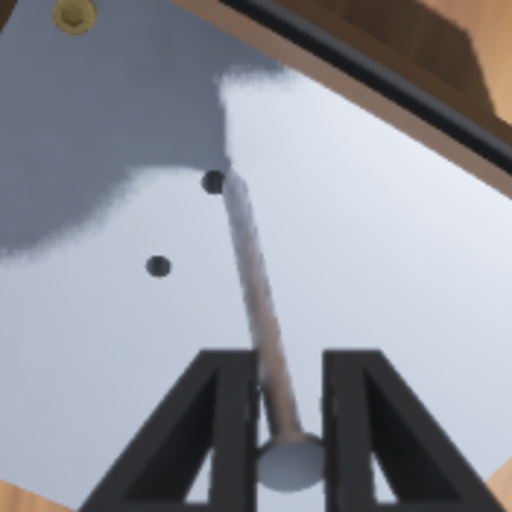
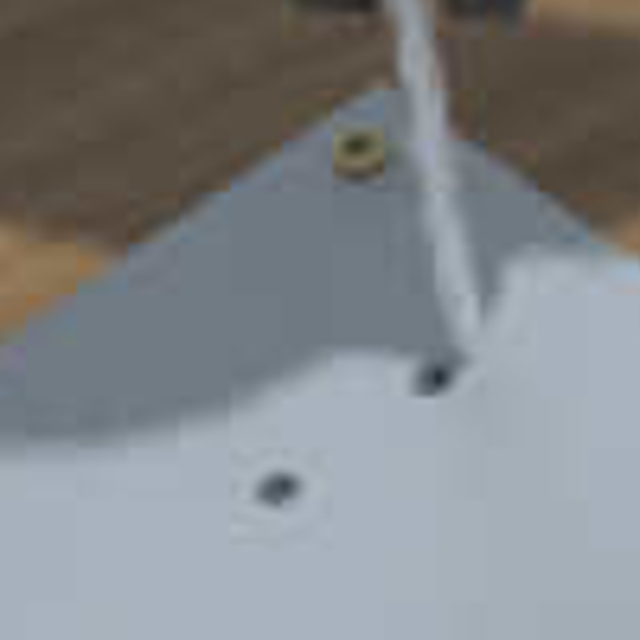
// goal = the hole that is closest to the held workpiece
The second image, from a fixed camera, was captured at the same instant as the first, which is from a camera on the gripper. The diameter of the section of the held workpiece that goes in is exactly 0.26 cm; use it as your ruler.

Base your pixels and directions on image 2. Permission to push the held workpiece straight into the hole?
No. Swing the held workpiece's rear end 5° left and 8° to the far side, pivoting on its leading end. Move the held workpiece 2 mm left and 1 mm to the near side. Then slide it straight in.
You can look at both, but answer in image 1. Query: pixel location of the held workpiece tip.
[230, 167]
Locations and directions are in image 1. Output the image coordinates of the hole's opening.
[214, 182]
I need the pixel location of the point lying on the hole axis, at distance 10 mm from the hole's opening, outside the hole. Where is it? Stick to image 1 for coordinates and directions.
[209, 234]
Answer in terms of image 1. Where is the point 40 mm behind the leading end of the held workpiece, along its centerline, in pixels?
[290, 453]
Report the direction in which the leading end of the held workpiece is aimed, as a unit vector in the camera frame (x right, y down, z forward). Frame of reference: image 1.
[-0.15, -0.72, 0.68]
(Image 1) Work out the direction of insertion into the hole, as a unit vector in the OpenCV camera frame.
[0.00, -0.69, 0.73]
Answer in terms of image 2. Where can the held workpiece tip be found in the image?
[467, 359]
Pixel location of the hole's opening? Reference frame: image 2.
[433, 380]
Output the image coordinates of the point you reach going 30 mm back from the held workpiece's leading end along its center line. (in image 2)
[410, 20]
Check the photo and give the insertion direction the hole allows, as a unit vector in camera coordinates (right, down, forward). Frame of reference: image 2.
[0.27, 0.62, 0.73]
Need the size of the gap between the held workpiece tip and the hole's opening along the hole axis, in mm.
0 mm
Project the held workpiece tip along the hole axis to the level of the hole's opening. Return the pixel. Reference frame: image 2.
[467, 361]
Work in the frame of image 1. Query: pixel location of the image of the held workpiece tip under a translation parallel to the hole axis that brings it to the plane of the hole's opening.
[230, 167]
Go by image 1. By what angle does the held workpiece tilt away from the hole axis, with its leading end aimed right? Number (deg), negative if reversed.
-9
